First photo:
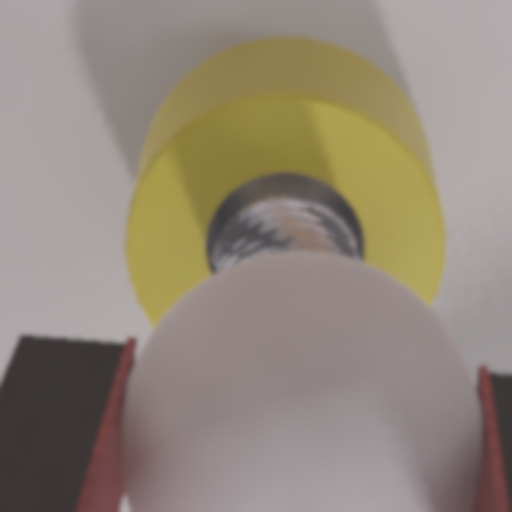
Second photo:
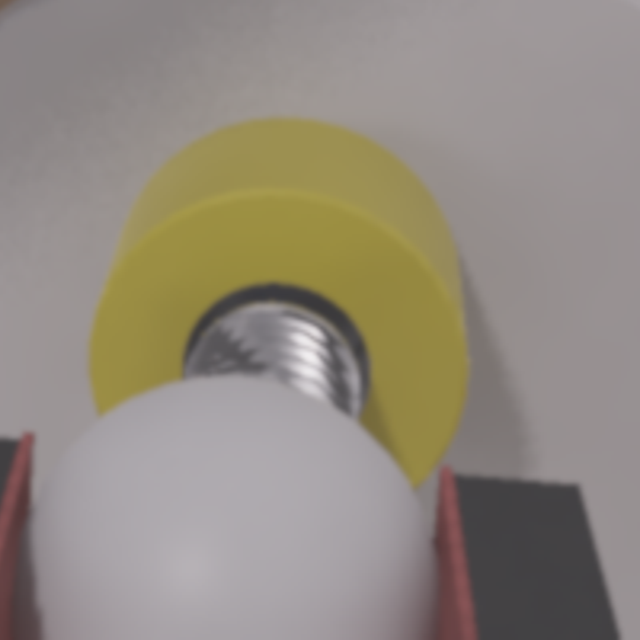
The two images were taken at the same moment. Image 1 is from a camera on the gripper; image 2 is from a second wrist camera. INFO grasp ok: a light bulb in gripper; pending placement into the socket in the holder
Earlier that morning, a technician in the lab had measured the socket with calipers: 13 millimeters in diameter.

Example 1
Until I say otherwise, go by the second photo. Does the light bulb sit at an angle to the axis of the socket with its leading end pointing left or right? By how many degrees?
right, 3°
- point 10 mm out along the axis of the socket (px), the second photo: [268, 441]
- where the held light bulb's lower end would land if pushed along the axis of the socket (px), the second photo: [276, 367]
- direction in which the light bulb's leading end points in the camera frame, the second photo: [0.12, -0.21, 0.97]
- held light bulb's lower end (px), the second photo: [274, 380]
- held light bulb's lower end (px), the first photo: [285, 261]
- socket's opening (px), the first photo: [285, 248]
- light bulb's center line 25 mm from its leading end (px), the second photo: [228, 585]
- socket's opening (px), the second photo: [276, 371]
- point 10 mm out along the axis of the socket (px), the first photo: [283, 304]
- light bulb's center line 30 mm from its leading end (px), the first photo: [304, 469]
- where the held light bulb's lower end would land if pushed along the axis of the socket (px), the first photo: [285, 251]
